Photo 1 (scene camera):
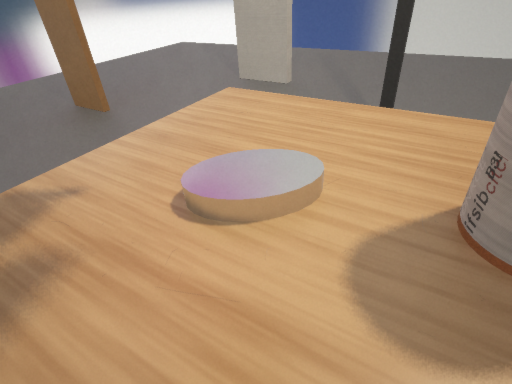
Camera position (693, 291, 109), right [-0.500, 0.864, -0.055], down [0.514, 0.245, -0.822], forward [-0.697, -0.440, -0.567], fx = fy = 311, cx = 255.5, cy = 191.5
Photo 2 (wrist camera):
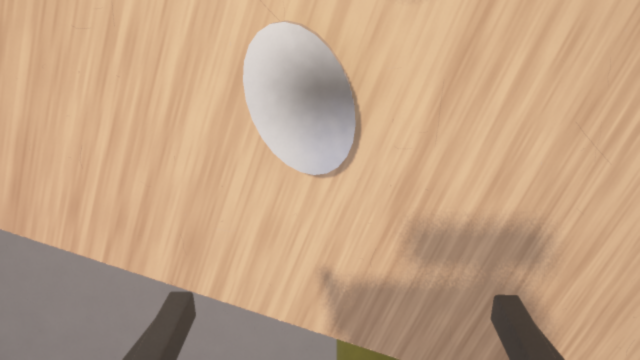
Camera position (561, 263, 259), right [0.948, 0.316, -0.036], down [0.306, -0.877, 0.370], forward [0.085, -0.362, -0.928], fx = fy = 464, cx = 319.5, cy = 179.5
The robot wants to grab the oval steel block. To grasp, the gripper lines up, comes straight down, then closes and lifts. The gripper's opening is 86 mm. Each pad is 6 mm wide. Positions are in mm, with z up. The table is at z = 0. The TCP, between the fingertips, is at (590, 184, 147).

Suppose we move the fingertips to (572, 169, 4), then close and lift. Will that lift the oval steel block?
No.

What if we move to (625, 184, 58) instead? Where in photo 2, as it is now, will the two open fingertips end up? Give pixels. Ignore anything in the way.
(318, 209) and (501, 210)

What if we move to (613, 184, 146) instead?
(270, 322) and (560, 325)

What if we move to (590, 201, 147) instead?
(208, 258) and (518, 260)

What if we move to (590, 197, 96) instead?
(240, 197) and (464, 197)

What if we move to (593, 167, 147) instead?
(192, 349) and (474, 354)

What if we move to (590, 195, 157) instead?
(192, 297) and (521, 300)
